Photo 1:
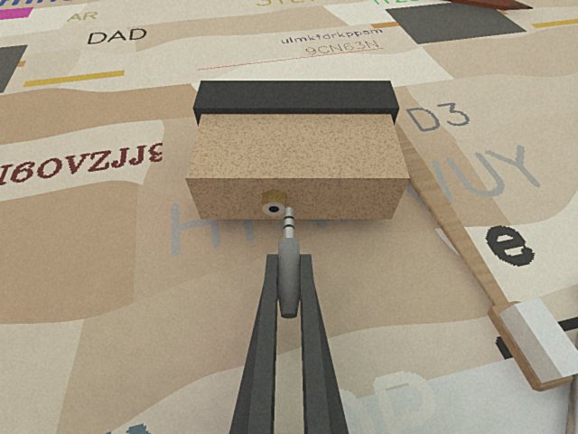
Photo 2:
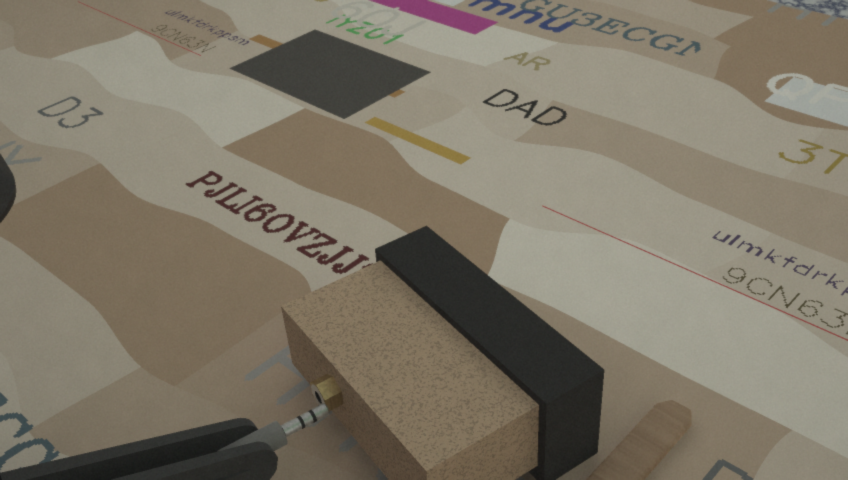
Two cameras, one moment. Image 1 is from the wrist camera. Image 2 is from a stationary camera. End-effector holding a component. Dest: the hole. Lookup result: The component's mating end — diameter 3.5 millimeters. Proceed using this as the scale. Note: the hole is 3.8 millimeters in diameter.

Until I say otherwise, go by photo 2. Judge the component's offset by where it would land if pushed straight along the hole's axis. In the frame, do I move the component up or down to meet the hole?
up

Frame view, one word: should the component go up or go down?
up

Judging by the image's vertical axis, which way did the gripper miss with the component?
Down

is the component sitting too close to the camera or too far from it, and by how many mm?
too close to the camera, 4 mm
